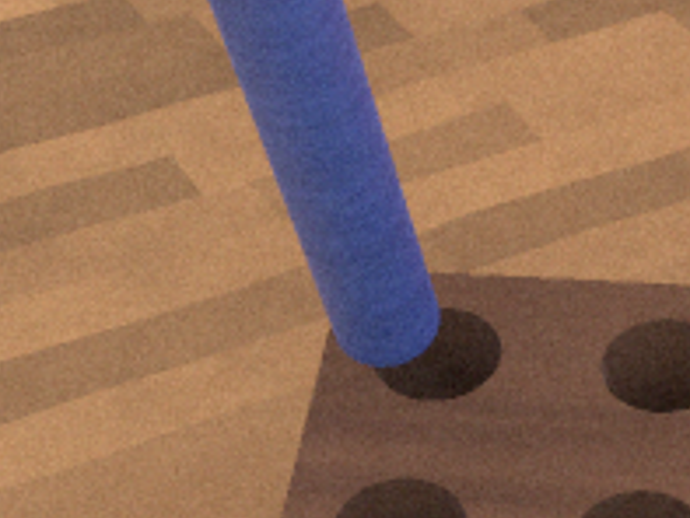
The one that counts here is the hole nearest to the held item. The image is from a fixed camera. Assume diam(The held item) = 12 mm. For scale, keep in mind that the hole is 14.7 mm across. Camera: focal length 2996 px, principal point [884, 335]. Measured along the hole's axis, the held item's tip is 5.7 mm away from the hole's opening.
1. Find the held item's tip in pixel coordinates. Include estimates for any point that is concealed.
[386, 320]
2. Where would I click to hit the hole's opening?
[437, 353]
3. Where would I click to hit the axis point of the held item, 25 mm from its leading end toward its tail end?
[346, 203]
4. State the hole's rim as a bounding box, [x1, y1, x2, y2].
[373, 307, 501, 401]
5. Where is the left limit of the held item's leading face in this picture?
[334, 330]
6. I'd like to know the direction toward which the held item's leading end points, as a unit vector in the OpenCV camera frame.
[0.03, 0.49, 0.87]
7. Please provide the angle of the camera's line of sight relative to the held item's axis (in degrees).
32
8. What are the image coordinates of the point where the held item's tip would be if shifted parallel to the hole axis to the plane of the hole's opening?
[392, 354]
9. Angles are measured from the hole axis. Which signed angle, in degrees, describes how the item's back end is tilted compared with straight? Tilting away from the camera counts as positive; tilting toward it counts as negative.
-13°
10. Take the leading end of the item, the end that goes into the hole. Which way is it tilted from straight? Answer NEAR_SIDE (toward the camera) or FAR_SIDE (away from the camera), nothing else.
FAR_SIDE
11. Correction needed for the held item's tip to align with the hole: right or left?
right
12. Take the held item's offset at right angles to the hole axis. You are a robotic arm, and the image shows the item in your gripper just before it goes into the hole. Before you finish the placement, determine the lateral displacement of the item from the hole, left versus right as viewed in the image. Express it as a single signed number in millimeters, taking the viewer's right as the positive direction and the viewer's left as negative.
-5.1 mm
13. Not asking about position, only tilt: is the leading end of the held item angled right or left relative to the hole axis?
right
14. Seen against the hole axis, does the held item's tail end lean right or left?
left
